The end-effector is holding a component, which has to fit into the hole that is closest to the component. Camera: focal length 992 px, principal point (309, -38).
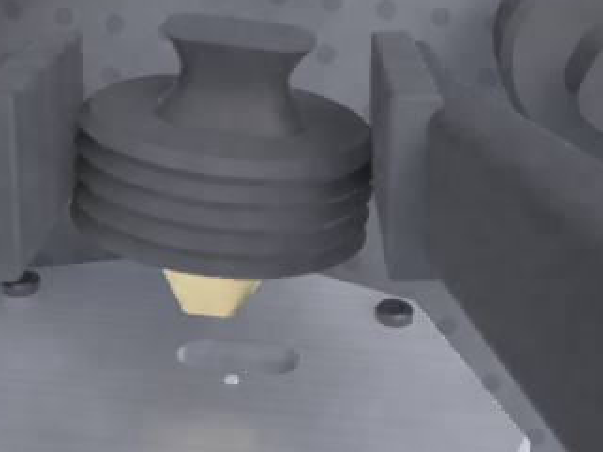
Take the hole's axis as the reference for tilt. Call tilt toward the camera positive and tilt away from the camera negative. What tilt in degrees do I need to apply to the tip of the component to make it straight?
+3°
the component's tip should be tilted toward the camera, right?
yes
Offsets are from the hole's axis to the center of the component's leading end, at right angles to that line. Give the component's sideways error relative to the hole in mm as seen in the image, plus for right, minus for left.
-5 mm
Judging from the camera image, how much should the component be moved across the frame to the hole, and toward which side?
5 mm toward the right
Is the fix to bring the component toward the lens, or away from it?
Away from the lens, 6 mm.
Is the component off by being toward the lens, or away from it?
Toward the lens, 6 mm.
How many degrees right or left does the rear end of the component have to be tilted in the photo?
5° left.
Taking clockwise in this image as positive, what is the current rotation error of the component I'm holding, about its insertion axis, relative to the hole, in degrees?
-5°
